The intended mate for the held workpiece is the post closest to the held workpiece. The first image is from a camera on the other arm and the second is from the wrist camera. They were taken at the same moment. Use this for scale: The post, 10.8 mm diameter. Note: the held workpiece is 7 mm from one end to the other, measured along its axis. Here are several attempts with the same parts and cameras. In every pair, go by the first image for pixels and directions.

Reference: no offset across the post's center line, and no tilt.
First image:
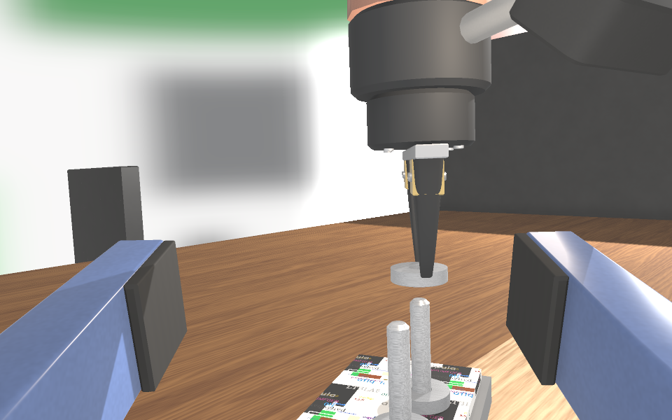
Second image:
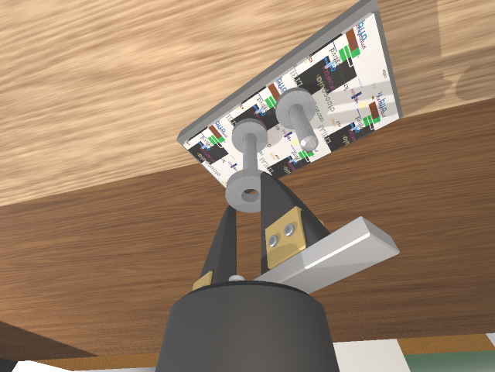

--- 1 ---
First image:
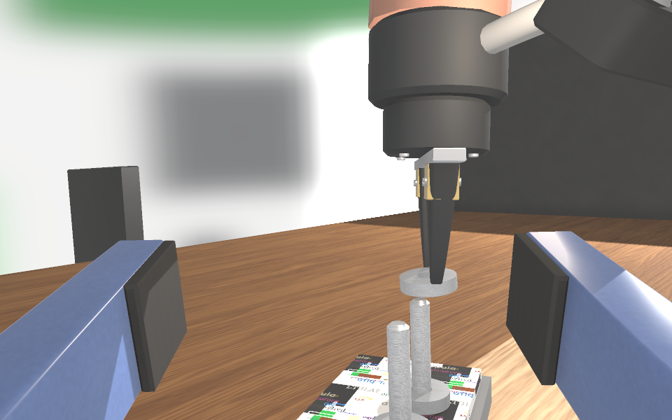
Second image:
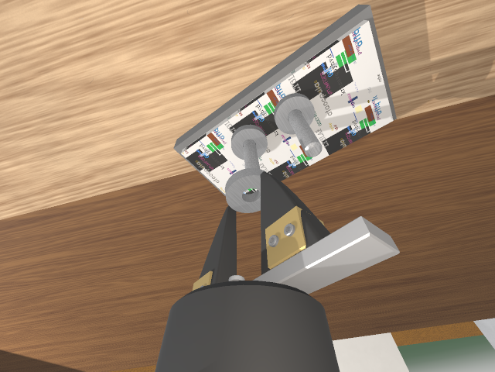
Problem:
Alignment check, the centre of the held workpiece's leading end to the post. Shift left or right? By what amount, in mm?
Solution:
left, 5.1 mm
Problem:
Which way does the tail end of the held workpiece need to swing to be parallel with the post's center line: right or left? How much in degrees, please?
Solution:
right, 3°
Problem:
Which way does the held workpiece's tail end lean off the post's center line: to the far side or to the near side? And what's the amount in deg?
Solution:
near side, 4°
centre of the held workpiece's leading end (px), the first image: (428, 288)
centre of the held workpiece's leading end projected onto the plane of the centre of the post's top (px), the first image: (428, 298)
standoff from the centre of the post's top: 6.0 mm

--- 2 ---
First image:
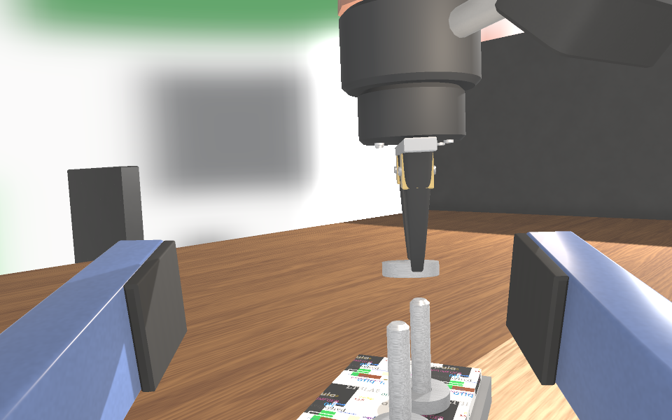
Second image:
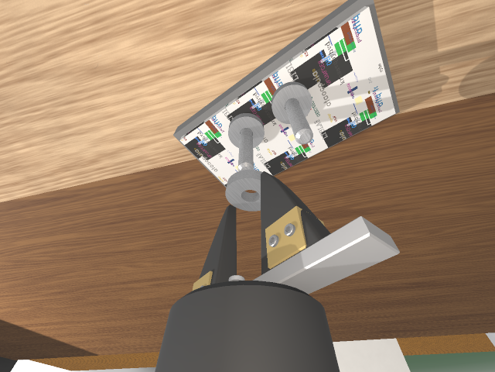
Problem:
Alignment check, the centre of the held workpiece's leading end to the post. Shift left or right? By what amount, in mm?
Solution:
right, 4.5 mm
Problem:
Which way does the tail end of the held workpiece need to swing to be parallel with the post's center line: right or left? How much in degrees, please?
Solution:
0°
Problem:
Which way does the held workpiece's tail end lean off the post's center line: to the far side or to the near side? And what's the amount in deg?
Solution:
far side, 7°
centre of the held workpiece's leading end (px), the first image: (410, 275)
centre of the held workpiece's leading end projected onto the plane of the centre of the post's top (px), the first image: (411, 299)
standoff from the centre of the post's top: 13.5 mm

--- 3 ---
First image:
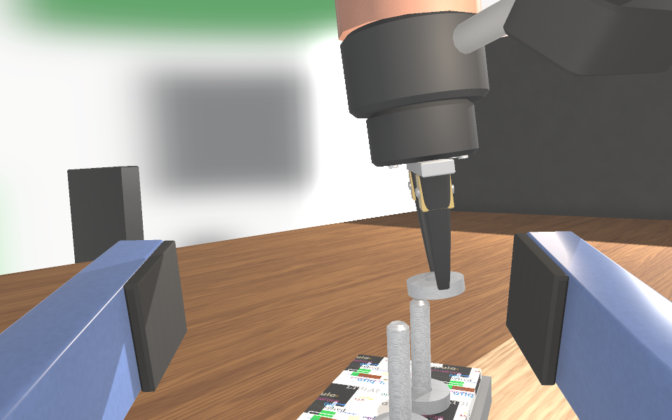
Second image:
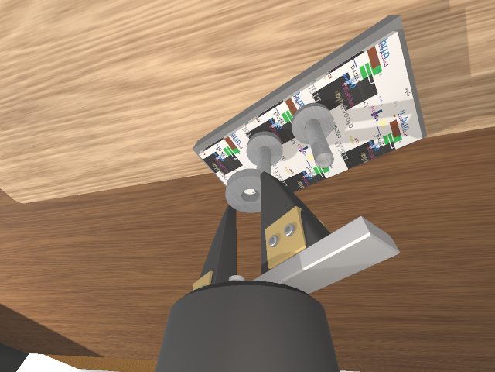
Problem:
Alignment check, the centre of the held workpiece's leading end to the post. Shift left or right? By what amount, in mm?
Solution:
left, 9.2 mm
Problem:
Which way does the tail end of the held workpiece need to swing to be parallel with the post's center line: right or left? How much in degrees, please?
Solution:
right, 6°
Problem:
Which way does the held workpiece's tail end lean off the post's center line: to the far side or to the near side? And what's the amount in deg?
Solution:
near side, 2°
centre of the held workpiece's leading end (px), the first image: (436, 291)
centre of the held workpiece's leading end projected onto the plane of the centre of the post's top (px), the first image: (436, 298)
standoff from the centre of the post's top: 4.1 mm
